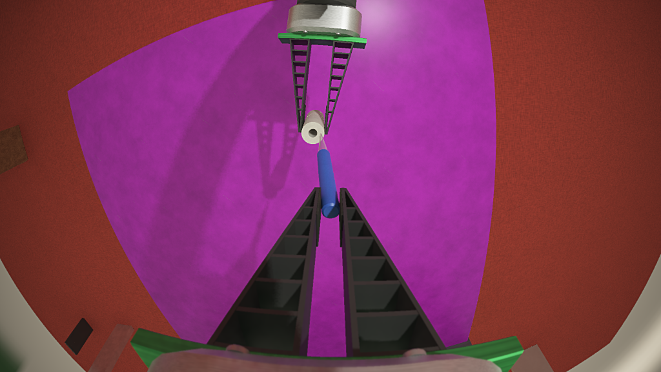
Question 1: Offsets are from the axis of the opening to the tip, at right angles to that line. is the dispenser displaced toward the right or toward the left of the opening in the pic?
toward the right
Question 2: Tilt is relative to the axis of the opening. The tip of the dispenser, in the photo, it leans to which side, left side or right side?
left
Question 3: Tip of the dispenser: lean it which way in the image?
Right
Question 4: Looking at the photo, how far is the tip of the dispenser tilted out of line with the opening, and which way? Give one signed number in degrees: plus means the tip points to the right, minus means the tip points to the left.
-3°
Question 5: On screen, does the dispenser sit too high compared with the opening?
Yes
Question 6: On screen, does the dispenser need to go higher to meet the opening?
No
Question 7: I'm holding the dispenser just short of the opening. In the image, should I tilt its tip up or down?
Down
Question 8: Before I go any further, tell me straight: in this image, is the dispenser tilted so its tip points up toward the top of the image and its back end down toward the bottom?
Yes
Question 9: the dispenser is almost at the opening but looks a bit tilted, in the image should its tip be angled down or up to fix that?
its tip should be angled down.
